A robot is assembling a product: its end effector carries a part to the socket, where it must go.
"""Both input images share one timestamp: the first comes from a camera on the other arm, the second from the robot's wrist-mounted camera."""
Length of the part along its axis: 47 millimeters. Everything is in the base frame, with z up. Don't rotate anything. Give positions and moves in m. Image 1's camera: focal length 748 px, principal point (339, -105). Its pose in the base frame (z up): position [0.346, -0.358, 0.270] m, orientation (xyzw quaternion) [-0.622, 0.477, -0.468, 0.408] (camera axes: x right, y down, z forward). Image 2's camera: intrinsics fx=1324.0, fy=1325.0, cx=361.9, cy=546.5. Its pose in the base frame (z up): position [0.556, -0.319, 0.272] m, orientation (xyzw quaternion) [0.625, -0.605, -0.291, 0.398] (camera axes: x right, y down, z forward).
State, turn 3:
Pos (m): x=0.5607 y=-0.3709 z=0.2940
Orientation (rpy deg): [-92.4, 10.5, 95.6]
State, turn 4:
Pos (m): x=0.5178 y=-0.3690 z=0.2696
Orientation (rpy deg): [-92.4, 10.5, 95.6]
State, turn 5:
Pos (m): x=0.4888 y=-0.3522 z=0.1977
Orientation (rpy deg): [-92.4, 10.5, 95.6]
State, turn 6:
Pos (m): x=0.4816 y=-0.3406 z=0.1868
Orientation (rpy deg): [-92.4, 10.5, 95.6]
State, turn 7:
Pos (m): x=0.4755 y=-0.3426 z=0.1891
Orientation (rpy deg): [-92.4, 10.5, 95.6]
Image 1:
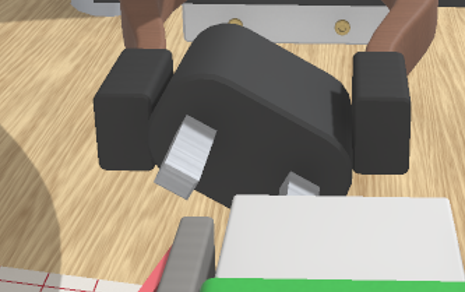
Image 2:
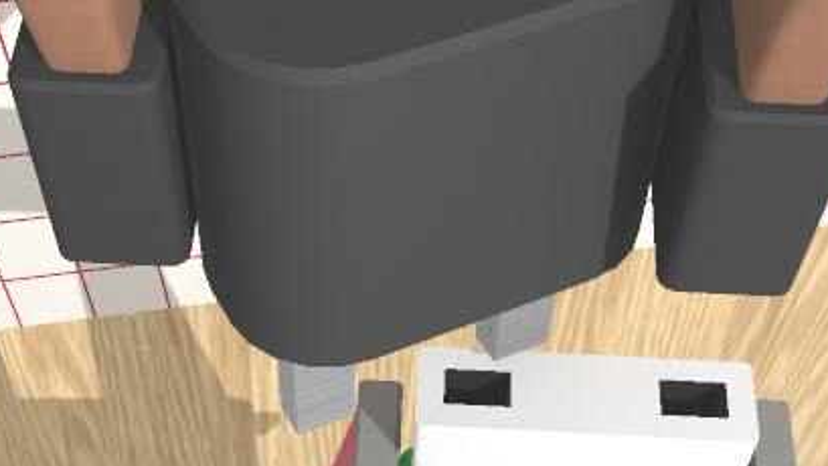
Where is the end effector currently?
x=0.4755 y=-0.3426 z=0.1891

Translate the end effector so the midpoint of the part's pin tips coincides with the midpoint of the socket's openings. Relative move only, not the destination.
x=0.0002 y=-0.0171 z=0.0029
